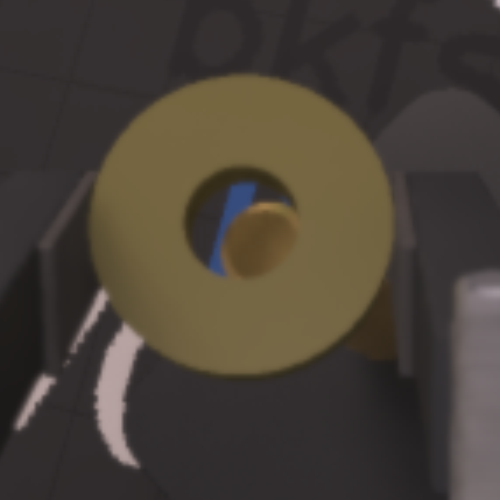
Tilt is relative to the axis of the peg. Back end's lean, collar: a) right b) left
a
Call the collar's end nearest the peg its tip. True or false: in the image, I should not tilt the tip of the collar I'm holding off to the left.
True
